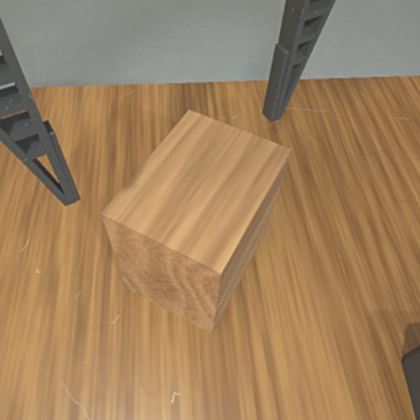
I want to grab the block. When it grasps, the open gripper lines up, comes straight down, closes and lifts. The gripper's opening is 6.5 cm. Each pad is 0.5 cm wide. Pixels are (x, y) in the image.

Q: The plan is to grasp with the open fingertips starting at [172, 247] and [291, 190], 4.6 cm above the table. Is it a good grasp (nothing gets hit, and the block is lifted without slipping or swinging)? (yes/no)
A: no
